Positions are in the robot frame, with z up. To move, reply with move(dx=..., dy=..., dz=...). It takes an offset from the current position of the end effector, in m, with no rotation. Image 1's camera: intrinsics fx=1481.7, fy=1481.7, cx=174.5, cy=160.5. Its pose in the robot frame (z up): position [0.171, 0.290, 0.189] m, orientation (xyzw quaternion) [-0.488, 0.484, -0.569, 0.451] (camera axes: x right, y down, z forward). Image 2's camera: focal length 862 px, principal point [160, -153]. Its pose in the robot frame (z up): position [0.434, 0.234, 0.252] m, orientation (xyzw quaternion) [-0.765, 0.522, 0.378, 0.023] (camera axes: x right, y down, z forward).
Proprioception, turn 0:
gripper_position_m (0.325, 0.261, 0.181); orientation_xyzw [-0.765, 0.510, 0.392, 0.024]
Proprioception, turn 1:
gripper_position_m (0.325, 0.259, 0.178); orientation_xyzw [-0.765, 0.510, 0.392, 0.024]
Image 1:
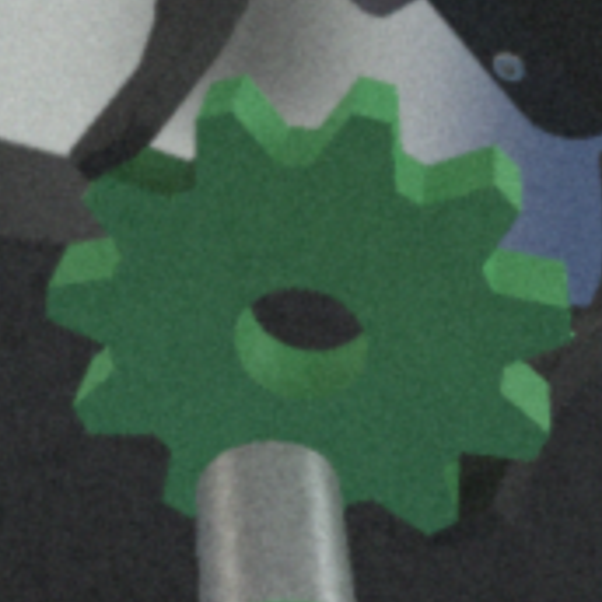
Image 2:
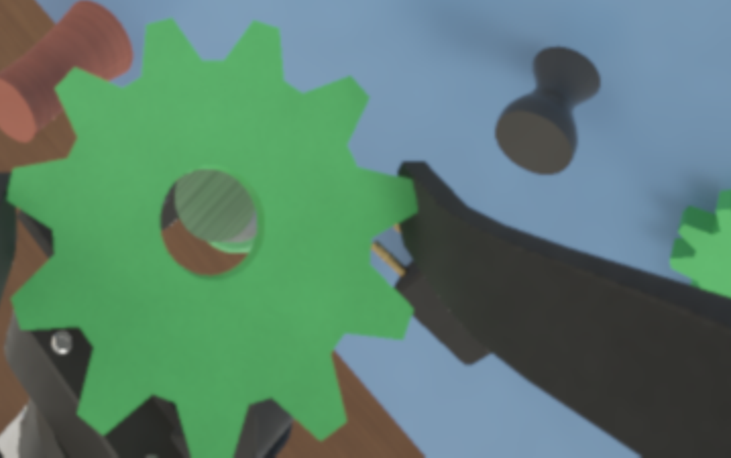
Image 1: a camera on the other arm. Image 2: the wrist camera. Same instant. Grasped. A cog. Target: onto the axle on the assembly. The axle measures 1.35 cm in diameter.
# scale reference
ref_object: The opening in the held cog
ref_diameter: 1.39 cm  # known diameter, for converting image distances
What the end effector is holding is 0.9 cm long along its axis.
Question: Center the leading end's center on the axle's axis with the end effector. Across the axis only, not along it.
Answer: move(dx=0.001, dy=0.004, dz=-0.001)

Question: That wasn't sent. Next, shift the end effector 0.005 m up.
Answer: move(dx=0.000, dy=0.000, dz=0.005)

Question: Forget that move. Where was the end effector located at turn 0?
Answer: (0.325, 0.261, 0.181)

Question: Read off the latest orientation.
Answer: [-0.765, 0.510, 0.392, 0.024]
